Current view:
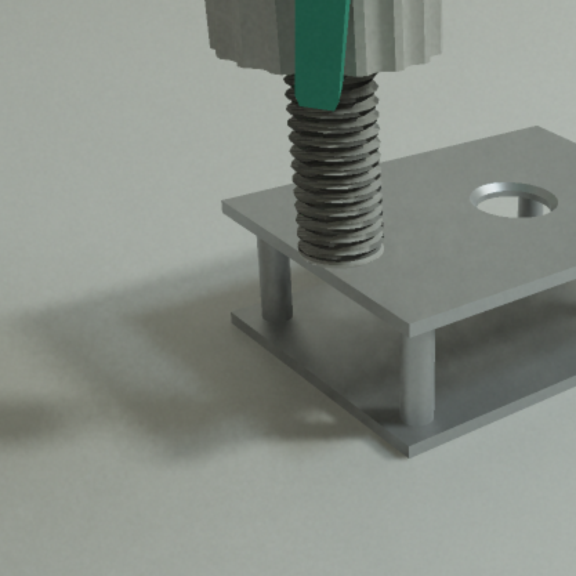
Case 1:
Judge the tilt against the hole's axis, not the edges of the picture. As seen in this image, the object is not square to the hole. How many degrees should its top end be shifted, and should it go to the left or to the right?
2 degrees, to the right
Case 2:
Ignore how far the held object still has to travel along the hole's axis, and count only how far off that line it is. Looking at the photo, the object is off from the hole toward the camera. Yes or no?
Yes
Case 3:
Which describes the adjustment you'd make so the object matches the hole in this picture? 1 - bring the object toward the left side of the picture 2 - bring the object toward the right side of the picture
2
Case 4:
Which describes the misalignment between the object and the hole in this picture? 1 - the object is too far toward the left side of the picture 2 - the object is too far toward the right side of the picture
1
